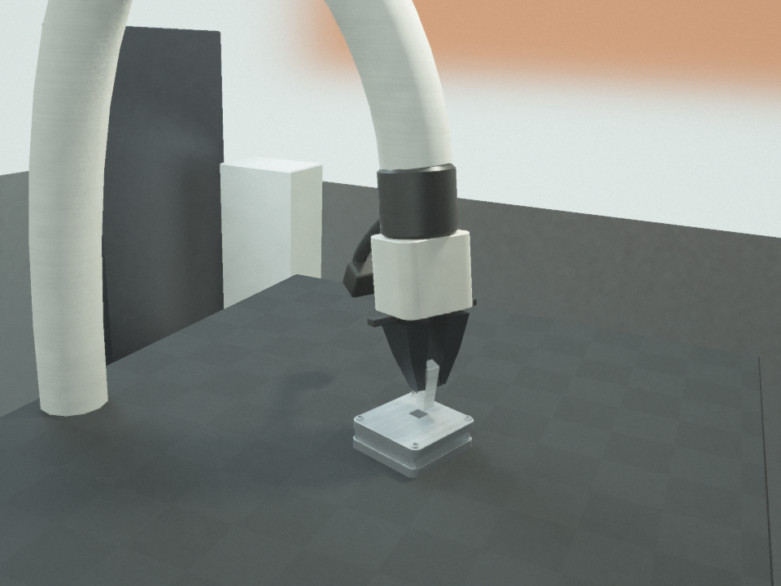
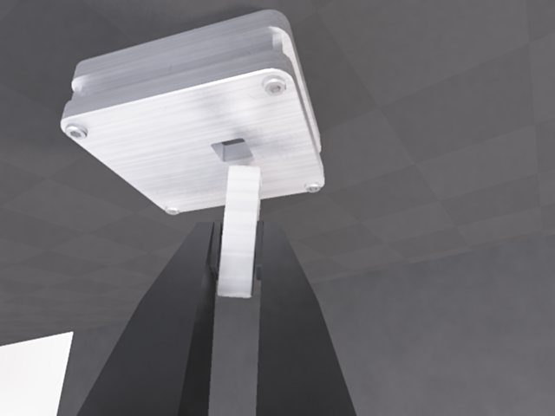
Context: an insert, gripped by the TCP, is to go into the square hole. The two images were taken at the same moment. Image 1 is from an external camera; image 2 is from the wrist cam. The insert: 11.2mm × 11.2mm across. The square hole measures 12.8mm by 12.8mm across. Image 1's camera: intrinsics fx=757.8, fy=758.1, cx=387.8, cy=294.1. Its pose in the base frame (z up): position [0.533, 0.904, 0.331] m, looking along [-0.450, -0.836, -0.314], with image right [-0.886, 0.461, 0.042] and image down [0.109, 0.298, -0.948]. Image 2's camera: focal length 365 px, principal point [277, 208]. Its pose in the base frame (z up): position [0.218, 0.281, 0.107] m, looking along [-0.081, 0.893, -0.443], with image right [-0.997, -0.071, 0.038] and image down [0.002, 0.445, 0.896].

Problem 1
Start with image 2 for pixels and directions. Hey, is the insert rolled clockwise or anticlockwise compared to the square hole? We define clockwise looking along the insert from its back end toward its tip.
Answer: clockwise

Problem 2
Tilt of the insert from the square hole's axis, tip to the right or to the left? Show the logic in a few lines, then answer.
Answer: Tip at [246, 170]
30 mm back along its center line: [239, 251]
If it were straight, that would be at [246, 246]
The difference has a component of 6.6 px to the left
At about 2.94 px/mm, that's 6.6 / 2.94 = 2.2 mm
Its back end leans asin(2.2 / 30) = 4° that way, so its tip points to the right
=> right

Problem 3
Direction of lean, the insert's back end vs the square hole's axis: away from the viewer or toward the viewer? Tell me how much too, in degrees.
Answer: 14° away
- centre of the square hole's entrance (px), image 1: [418, 413]
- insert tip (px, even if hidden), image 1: [424, 405]
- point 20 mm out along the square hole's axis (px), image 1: [419, 392]
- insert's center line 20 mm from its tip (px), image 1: [427, 387]
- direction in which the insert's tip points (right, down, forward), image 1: [-0.08, 0.83, 0.55]
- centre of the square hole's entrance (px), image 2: [232, 150]
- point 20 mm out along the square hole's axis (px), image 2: [231, 197]
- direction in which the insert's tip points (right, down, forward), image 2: [0.06, -0.97, 0.22]
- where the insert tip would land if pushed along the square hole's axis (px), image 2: [246, 152]
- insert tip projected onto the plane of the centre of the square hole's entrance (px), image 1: [424, 413]

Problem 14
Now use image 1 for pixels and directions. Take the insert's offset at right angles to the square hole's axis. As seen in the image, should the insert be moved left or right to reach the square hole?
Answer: Left

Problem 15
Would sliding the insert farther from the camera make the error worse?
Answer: Yes
